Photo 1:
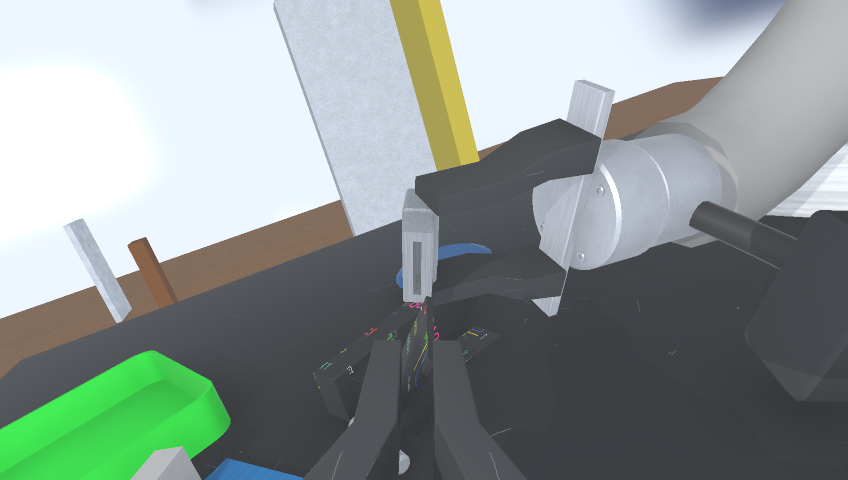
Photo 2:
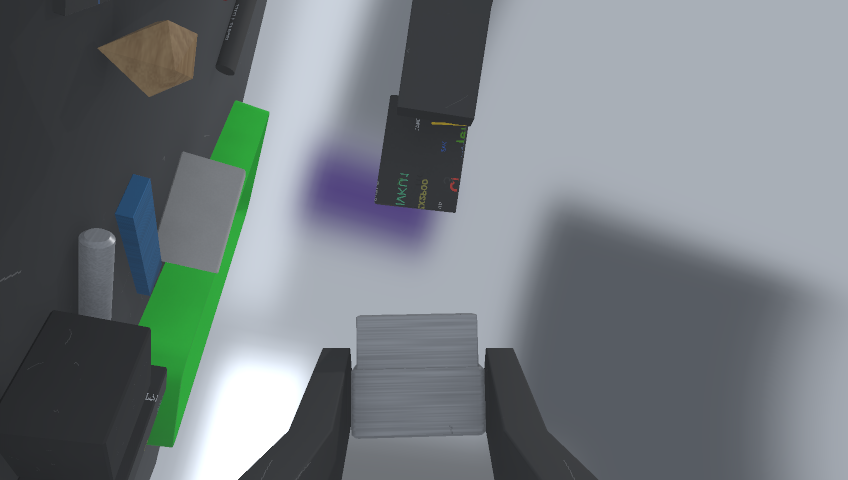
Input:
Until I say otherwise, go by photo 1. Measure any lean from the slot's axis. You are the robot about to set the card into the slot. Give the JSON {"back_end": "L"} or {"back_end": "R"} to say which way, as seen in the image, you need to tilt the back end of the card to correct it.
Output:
{"back_end": "L"}
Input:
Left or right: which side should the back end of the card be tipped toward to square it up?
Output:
Left
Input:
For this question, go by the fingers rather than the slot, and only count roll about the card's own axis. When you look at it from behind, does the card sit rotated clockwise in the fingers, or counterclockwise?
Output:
clockwise
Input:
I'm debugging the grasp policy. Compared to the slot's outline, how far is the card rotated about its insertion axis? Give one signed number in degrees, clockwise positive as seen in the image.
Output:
20°
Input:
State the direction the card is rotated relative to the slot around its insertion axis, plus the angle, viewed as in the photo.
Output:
clockwise, 20°
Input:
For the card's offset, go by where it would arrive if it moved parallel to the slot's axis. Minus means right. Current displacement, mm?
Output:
-1.9 mm
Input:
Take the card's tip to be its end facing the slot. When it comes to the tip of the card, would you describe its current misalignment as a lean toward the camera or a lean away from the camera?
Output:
Away
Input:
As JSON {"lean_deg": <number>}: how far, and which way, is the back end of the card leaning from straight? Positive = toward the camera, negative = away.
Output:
{"lean_deg": 10}
